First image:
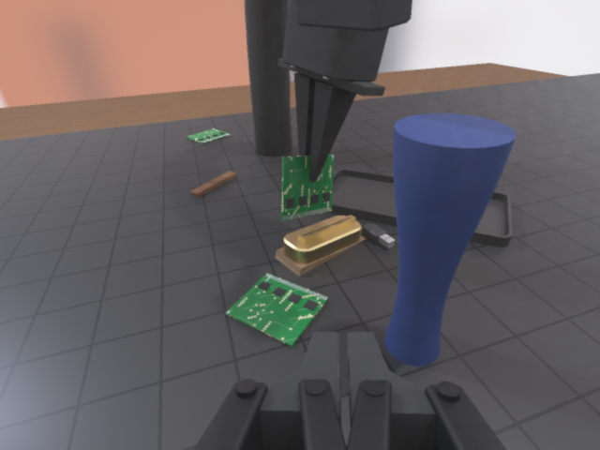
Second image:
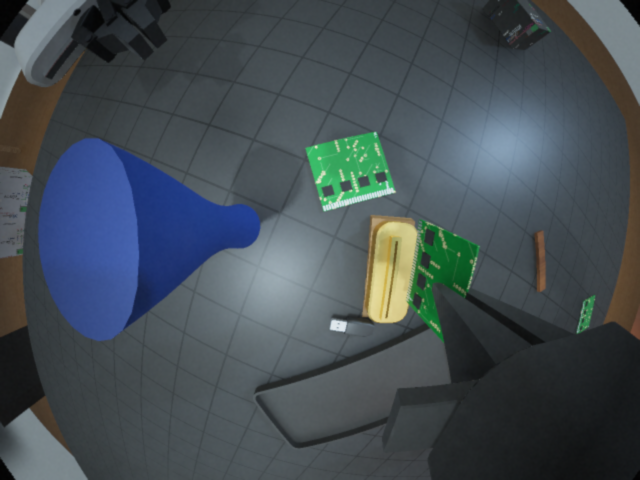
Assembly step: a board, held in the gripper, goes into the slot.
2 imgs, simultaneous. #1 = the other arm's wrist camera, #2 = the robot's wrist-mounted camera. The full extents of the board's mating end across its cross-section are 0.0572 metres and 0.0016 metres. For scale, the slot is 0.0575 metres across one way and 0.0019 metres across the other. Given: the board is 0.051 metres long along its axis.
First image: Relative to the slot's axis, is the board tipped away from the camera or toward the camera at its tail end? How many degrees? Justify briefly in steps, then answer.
If it were straight, the board would be seen about 63° from end-on
It's seen about 76° from end-on
Its tail end leans 76 - 63 = 13° away from the camera, so its leading end points toward the camera
So: Away, 13°
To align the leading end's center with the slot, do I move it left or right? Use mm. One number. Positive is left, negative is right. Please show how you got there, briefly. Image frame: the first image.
Leading end at [308, 215], slot at [328, 225]
Gap along the axis ≈ 11.6 mm
Pushed straight in, it lands at [307, 227]
Its miss has a component of 21.3 px left
Scale that way ≈ 1.14 px/mm
Offset = 21.3 / 1.14 = 18.7 mm
So: -18.7
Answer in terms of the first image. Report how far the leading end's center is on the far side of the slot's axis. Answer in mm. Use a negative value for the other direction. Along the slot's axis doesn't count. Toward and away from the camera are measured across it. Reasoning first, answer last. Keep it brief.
The first image: leading end at [308, 215], slot at [328, 225]
The second image: leading end at [413, 262], slot at [391, 281]
Let g be the gap along the axis, d the offset away from the first image's camera, and s the offset to the right in the first image
s ≈ -18.7 mm
In the first image it looks 7.3 mm out along the axis: 0.88 g + 0.48 d + 0.02 s = 7.3
In the second image it looks 0.5 mm out along the axis: 0.44 g + 0.9 d = 0.5
Solving: g = 11.5 mm, d = -5.1 mm
So: -5.1
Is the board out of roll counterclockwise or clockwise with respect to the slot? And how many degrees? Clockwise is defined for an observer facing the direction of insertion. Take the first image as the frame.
Counterclockwise, 3°
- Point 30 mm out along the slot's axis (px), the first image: [331, 194]
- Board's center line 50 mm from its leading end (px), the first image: [309, 156]
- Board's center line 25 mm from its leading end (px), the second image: [435, 279]
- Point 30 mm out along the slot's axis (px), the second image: [406, 298]
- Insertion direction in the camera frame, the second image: [-0.03, -0.20, 0.98]
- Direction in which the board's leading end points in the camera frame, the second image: [-0.20, -0.33, 0.92]
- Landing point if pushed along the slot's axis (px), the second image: [407, 258]
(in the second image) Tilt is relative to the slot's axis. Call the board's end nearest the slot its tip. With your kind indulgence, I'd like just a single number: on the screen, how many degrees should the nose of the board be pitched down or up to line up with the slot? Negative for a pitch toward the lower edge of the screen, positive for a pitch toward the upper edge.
-8°
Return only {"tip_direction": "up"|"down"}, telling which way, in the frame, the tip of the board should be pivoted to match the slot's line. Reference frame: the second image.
{"tip_direction": "down"}
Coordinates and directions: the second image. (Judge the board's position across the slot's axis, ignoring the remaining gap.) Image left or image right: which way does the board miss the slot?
Image right
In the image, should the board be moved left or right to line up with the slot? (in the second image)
Left
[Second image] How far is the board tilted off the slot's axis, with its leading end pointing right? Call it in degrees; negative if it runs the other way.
-10
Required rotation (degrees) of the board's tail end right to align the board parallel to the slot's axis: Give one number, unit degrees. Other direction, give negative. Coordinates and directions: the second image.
-10
